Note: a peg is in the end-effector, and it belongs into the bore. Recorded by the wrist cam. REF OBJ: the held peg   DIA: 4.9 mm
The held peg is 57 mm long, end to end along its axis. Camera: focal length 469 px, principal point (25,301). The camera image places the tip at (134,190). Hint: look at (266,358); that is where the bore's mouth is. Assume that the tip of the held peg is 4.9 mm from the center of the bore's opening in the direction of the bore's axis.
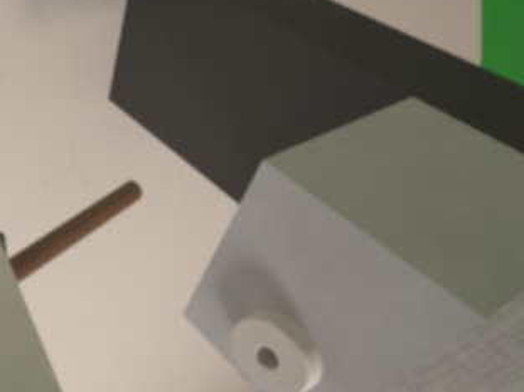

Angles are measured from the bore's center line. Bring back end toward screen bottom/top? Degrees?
Toward screen top, 11°

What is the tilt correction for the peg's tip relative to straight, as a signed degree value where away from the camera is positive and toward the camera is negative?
-9°

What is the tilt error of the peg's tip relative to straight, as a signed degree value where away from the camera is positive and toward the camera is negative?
+9°

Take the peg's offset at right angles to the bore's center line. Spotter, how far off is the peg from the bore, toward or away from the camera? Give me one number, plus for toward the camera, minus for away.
-4.9 mm

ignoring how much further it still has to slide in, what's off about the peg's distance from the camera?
it's too far

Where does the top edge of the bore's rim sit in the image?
(260,346)

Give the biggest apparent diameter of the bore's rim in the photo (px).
28 px

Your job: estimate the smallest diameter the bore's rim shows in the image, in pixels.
17 px

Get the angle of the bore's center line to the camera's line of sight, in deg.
50°

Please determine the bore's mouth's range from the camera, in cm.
10.9 cm

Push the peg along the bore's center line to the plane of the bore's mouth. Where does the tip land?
(151,183)
